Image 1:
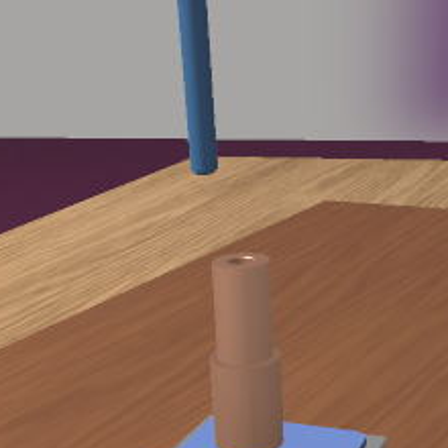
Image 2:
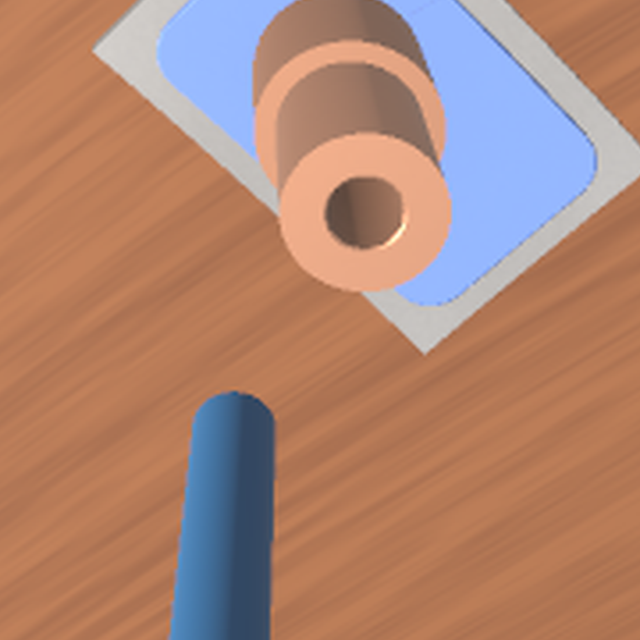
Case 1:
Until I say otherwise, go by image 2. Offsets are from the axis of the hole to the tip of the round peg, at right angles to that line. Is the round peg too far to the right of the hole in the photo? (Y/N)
N
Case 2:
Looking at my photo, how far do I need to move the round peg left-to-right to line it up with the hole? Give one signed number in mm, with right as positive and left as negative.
+11.1 mm
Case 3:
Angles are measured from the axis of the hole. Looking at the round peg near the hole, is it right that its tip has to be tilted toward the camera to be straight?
No
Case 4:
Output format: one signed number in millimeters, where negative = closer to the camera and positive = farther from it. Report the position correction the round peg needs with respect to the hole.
-7.3
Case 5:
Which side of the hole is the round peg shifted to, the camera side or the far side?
The far side, 7.3 mm.
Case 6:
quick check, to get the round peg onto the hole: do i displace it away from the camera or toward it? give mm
toward the camera, 7.3 mm
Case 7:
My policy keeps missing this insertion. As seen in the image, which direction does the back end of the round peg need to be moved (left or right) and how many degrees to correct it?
Right, 2 degrees
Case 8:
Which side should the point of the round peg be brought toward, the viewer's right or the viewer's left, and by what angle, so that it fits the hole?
The viewer's left, 2°
